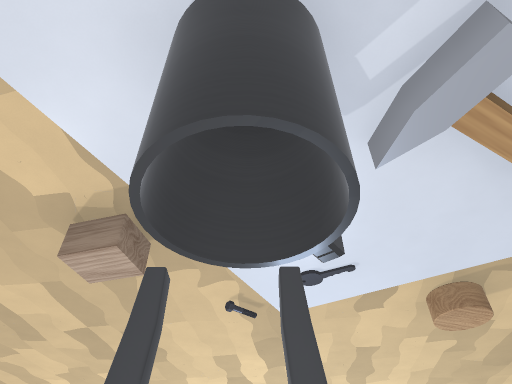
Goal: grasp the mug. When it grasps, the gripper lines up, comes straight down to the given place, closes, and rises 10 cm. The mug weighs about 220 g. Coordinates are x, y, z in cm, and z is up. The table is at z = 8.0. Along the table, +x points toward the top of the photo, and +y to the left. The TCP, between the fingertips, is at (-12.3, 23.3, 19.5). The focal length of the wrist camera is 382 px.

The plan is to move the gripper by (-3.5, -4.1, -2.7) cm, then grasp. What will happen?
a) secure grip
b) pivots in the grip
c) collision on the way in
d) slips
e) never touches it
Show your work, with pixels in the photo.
Open fingertips: (284, 260) and (365, 260)
Their height above the table: 8.8 cm
Way in: clear.
Between the pads: nothing. They close 0.3 cm short of it.
Answer: e
